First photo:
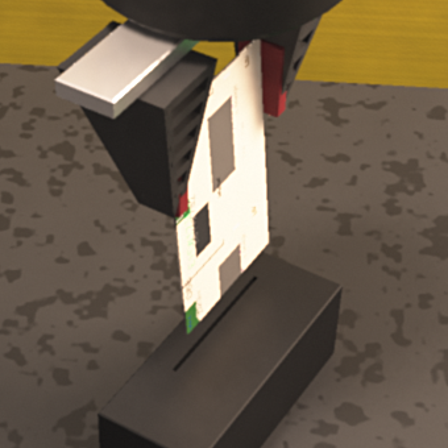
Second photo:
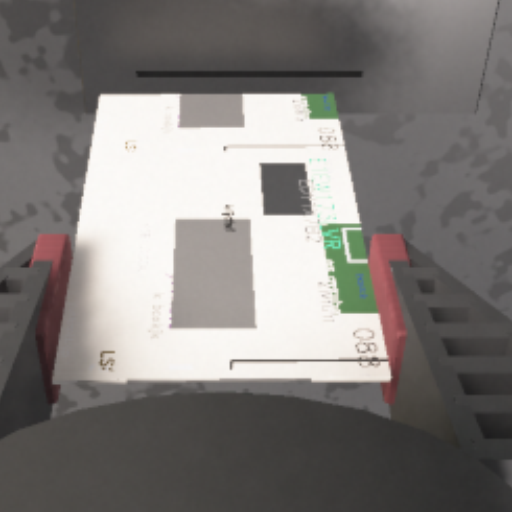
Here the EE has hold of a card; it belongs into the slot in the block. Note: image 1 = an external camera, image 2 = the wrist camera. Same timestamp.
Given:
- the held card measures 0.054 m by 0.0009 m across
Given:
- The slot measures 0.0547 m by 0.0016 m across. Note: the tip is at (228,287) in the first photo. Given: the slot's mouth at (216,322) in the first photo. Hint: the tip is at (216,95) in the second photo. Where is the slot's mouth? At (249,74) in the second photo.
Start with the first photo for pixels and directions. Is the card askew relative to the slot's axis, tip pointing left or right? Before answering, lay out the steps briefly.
Tip at (228,287)
50 mm back along its center line: (220,172)
If it were straight, that would be at (233,175)
The difference has a component of 13.2 px left
At about 3.1 px/mm, that's 13.2 / 3.1 = 4.3 mm
Its tail end leans asin(4.3 / 50) = 5° that way, so its tip points right
So: right
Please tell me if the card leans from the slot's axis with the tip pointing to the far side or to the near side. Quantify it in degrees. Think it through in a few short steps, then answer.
Tip at (228,287)
50 mm back along its center line: (220,172)
If it were straight, that would be at (233,175)
The difference has a component of 3.3 px to the far side
At about 1.97 px/mm, that's 3.3 / 1.97 = 1.7 mm
Its tail end leans asin(1.7 / 50) = 2° that way, so its tip points to the near side
So: near side, 2°
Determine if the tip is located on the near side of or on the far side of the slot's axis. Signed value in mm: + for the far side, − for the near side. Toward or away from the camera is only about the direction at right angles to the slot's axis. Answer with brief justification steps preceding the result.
The first photo: tip at (228,287), slot at (216,322)
The second photo: tip at (216,95), slot at (249,74)
Let g be the gap along the axis, d the offset away from the first photo's camera, and s the offset to the right in the first photo
s ≈ 3.6 mm
In the first photo it looks 12.3 mm out along the axis: 0.7 g + 0.71 d = 12.3
In the second photo it looks -7.9 mm across the axis (right is positive): -0.91 d - 0.42 s = -7.9
Solving: g = 10.5 mm, d = 7.0 mm
So: 7.0
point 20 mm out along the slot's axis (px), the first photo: (218,281)
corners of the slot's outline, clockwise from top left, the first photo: (253,277), (256,279), (177,370), (173,368)
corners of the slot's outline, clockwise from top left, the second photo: (139,71), (359,71), (359,77), (139,77)
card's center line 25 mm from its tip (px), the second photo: (218,158)
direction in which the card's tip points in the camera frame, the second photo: [-0.01, -0.69, 0.72]
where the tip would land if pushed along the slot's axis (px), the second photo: (217,75)
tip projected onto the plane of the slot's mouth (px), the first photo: (227,308)
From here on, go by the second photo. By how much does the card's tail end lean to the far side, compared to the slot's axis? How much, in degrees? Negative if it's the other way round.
5
